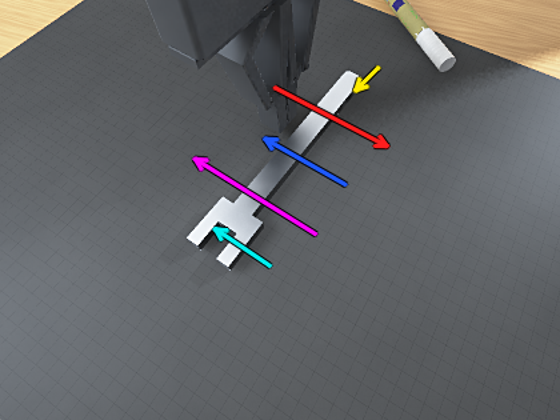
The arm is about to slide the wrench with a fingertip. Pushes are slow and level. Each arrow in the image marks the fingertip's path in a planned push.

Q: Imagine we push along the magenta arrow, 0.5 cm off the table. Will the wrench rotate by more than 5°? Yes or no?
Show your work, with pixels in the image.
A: The push goes from [315, 233] to [195, 159].
In the image, it goes mostly left.
The center of mass is at [284, 161].
The push's line passes below the center of mass.
Pushing left, below the center of mass, turns it clockwise.
Answer: Yes
